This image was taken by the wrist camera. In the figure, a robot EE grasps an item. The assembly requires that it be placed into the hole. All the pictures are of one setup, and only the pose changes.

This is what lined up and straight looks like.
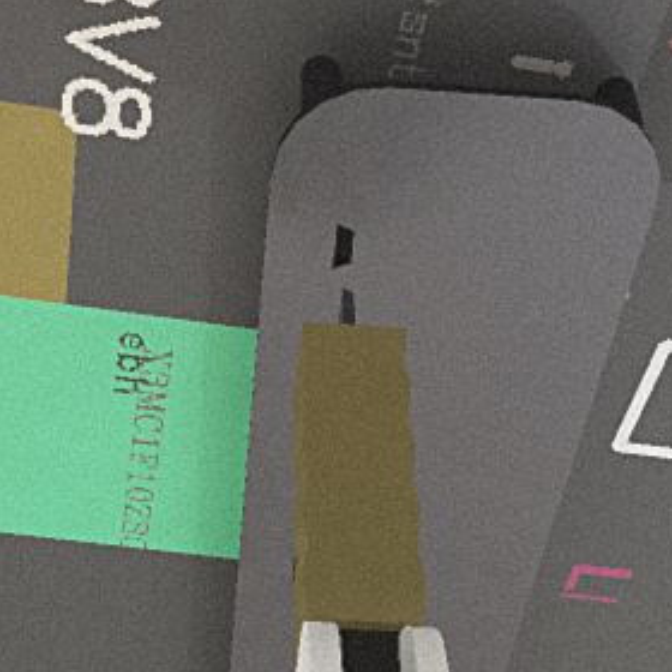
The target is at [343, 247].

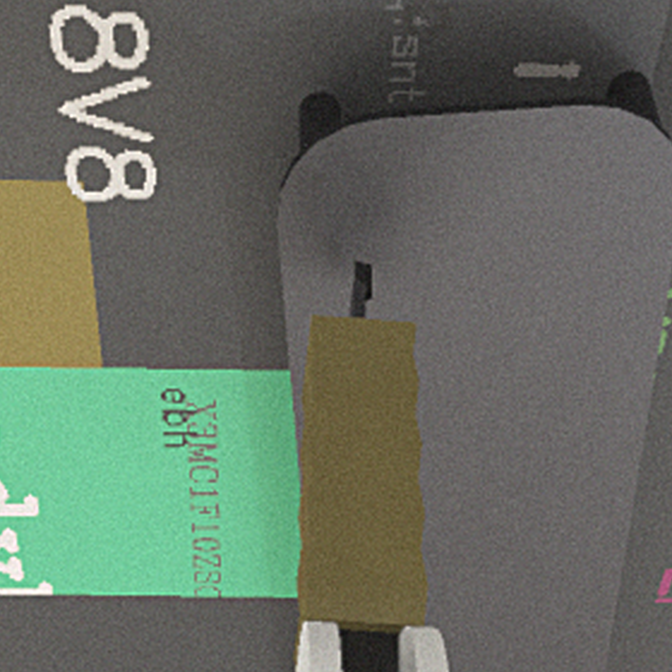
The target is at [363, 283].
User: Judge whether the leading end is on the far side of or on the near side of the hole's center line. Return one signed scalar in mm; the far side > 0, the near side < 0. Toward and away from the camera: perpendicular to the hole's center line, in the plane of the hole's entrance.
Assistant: -1.2
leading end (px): [357, 297]
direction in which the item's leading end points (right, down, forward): [0.04, -0.79, 0.61]
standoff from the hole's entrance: 4.2 mm

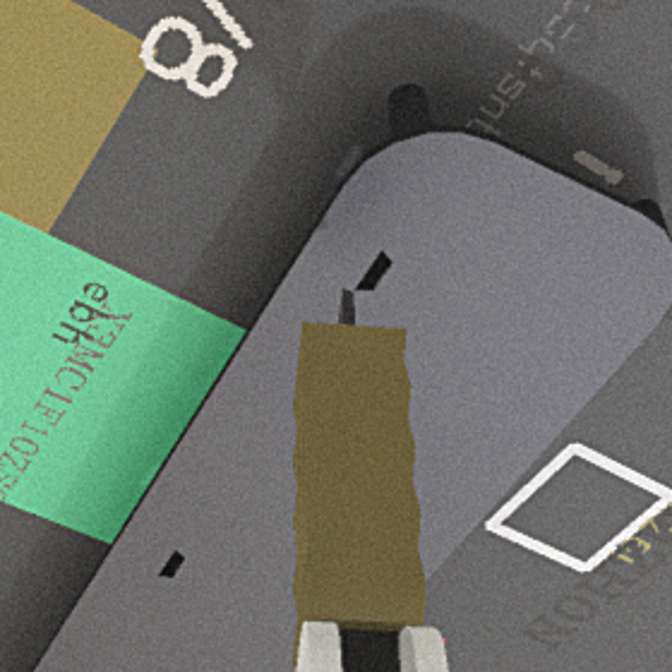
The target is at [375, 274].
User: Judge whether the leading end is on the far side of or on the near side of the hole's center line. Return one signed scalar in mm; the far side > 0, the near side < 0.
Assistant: -2.6
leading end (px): [345, 306]
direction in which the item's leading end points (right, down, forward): [0.01, -0.77, 0.63]
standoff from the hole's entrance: 8.9 mm

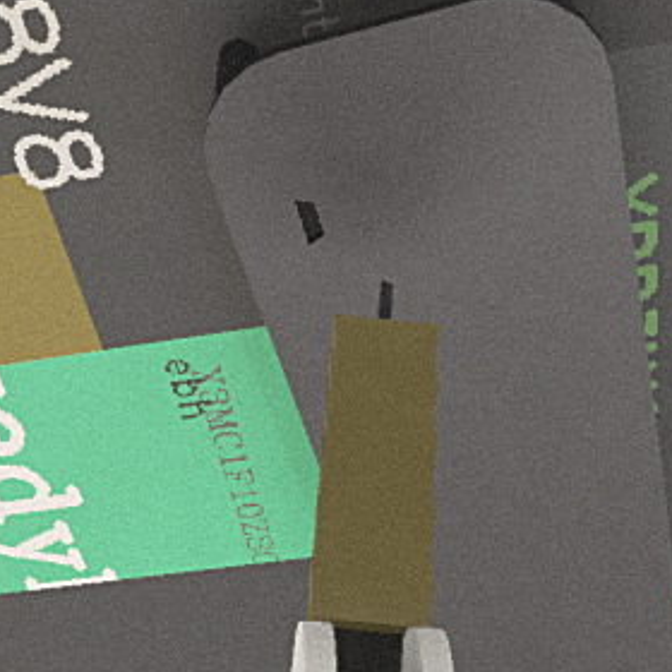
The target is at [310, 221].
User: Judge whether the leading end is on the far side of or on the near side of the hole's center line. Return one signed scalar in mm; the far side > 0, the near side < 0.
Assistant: 4.6
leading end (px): [385, 298]
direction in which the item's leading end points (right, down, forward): [0.09, -0.79, 0.61]
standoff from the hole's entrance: 9.1 mm

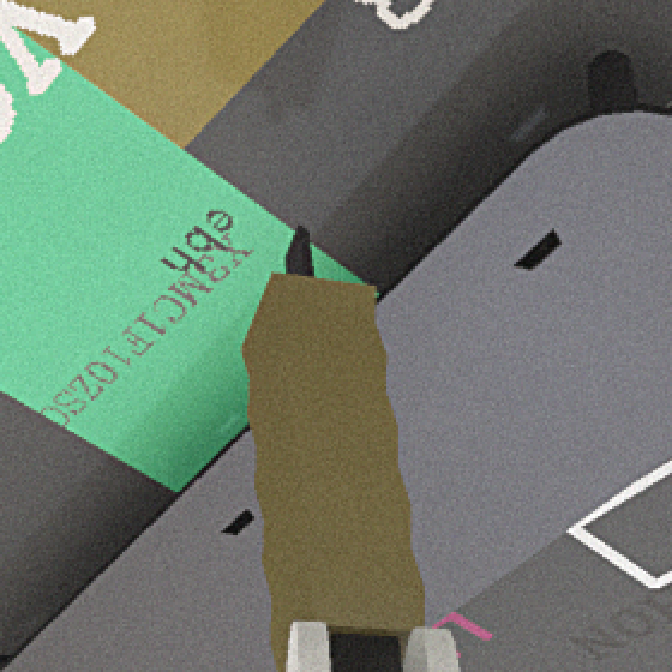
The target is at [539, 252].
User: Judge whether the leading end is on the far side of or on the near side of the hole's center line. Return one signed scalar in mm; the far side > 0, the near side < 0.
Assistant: -3.7
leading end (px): [296, 241]
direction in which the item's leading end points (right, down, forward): [-0.09, -0.87, 0.48]
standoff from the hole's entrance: 0.4 mm

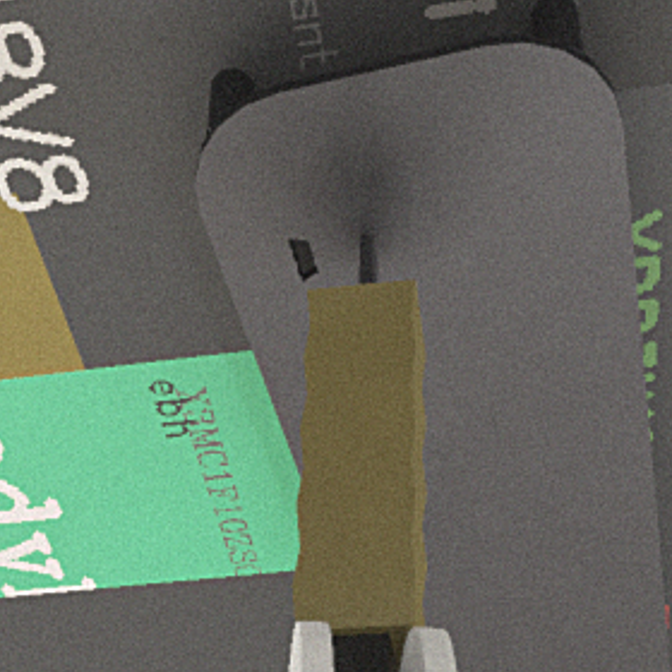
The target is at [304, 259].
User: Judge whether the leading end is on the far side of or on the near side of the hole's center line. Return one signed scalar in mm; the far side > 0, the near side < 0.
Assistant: -1.6
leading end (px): [369, 249]
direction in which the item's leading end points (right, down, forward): [0.05, -0.86, 0.50]
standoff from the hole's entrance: 0.4 mm

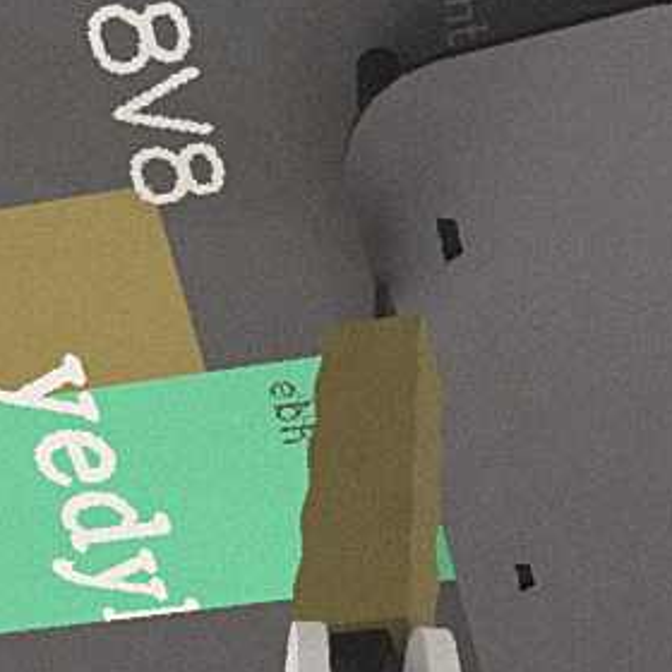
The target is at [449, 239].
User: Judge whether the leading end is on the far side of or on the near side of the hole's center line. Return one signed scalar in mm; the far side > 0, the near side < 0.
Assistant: 7.2
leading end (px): [386, 298]
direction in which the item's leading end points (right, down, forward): [0.09, -0.79, 0.61]
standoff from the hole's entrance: 0.2 mm
